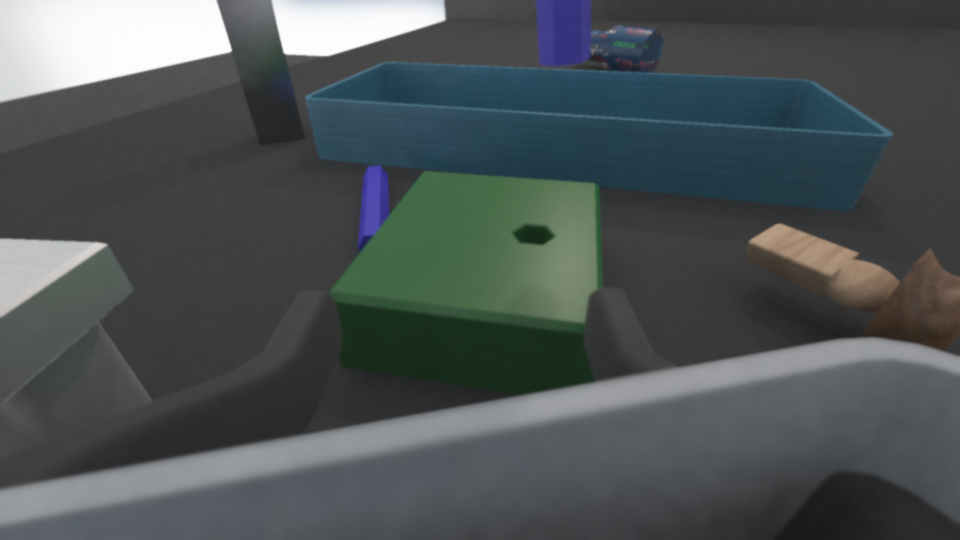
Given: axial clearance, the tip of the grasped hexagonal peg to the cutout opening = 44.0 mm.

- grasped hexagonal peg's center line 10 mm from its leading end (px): (563, 7)
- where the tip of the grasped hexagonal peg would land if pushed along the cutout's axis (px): (548, 236)
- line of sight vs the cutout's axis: 60°
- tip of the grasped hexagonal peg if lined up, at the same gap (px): (545, 59)
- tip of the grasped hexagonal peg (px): (564, 60)
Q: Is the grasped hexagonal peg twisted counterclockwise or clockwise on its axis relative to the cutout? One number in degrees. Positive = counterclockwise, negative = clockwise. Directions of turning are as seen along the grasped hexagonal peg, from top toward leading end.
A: 11
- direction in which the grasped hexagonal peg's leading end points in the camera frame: [0.13, 0.82, 0.56]
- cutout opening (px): (533, 233)
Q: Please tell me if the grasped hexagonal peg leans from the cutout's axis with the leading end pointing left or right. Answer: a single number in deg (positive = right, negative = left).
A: 7
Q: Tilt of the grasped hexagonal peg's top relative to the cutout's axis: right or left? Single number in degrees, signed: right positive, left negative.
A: -7
